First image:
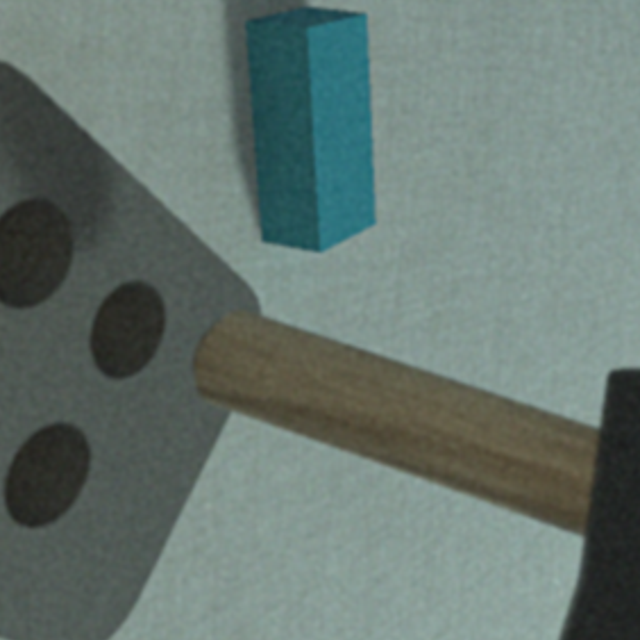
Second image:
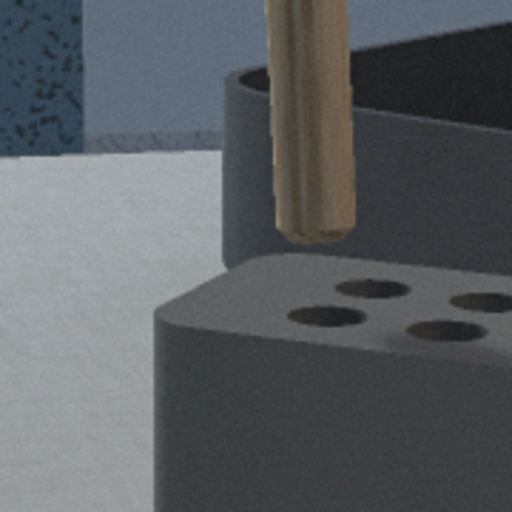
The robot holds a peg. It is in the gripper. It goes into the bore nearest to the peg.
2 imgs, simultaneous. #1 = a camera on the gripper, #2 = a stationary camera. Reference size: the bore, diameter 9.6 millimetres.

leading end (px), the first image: (214, 351)
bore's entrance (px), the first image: (129, 329)
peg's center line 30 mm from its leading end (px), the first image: (495, 448)
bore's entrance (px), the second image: (327, 316)
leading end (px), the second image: (317, 240)
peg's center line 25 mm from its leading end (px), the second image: (307, 21)
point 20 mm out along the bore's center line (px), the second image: (331, 146)
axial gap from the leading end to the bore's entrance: 0.0089 m
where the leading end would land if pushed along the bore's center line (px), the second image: (315, 315)
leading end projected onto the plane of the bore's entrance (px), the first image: (138, 334)

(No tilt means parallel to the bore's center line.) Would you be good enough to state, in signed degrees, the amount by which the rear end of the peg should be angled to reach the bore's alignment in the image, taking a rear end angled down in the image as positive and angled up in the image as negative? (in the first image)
-6°

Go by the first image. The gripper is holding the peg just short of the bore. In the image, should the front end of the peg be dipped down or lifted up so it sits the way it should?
down

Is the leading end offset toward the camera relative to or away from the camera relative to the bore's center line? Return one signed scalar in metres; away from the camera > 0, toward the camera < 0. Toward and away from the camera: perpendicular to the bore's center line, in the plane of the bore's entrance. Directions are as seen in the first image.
0.0015

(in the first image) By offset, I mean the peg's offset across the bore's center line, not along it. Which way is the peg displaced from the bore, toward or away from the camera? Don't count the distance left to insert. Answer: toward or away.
away

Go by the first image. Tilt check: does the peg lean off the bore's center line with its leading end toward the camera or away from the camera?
toward

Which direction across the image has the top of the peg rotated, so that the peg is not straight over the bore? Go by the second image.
Left
